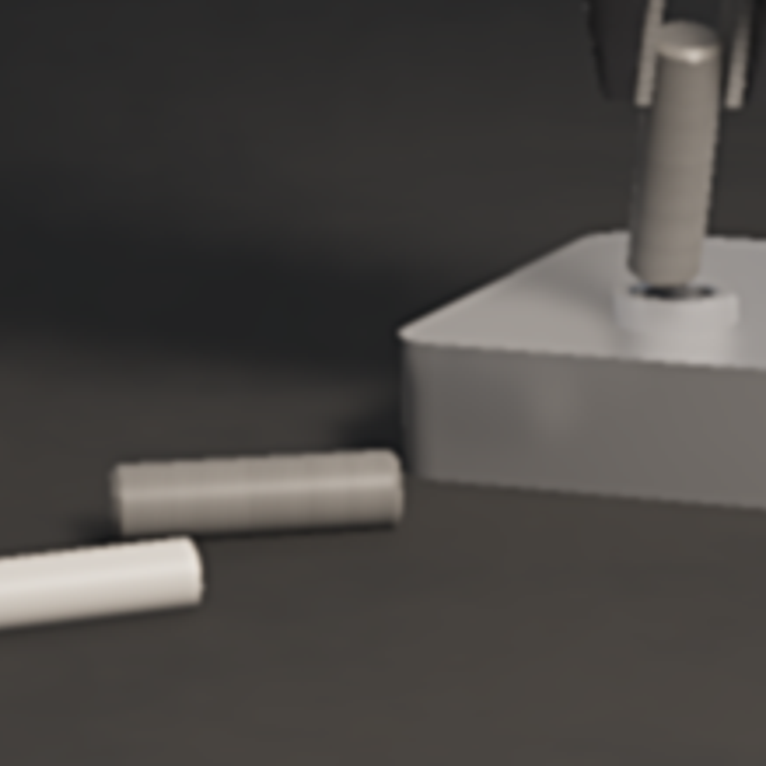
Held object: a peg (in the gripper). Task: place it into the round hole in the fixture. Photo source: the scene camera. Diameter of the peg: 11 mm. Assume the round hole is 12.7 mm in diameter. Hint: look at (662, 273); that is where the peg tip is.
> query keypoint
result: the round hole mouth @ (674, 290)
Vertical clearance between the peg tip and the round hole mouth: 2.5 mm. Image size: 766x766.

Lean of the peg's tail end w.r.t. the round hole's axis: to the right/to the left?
right
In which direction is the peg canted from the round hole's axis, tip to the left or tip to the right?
left
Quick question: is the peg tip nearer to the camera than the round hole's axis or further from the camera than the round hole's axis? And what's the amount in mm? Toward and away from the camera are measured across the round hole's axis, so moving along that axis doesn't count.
Unclear from this view: probably between 4 mm nearer and 7 mm further. I'd look again from closer, or from another side.
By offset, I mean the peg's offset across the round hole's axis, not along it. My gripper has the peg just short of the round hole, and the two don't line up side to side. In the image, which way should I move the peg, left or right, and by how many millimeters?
Right, 2 mm
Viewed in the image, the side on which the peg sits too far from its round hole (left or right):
Left
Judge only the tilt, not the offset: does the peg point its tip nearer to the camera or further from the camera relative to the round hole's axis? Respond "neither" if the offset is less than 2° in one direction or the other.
further
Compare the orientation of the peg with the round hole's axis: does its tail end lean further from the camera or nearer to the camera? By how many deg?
18.1° nearer
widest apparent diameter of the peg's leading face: 59 px
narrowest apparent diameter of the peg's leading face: 29 px
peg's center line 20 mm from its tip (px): (675, 154)
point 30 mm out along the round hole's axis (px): (672, 89)
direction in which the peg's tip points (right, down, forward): [-0.13, 0.83, 0.54]
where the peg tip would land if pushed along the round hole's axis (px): (663, 289)
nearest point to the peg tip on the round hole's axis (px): (674, 273)
